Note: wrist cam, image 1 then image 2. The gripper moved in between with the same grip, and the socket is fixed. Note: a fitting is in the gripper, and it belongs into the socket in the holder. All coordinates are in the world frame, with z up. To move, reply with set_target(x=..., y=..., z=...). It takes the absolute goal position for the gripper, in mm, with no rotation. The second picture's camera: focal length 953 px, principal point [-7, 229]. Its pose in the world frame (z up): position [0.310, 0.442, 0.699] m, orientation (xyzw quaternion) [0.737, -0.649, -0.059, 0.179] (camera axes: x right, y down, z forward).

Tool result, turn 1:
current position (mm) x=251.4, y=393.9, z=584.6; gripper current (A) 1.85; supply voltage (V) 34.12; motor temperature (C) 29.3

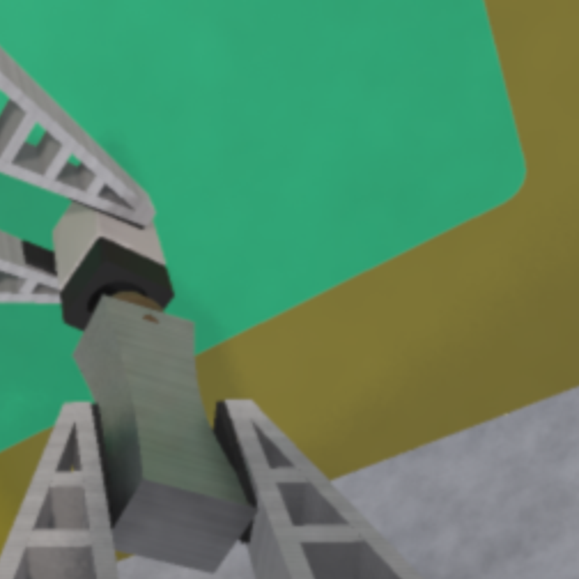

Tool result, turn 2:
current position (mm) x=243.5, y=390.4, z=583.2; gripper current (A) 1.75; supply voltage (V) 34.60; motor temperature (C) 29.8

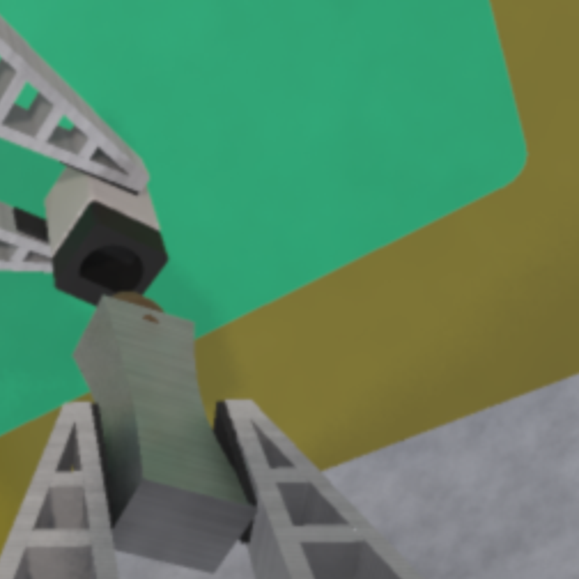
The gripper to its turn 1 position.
set_target(x=251.4, y=393.9, z=584.6)
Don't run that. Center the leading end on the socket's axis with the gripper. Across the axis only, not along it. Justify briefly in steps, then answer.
Now at x=243.5, y=390.4, z=583.2
Move by x=-6.9, y=-1.8, z=-1.3
x: 243.5 - 6.9 = 236.6
y: 390.4 - 1.8 = 388.6
z: 583.2 - 1.3 = 581.9
=> set_target(x=236.6, y=388.6, z=581.9)
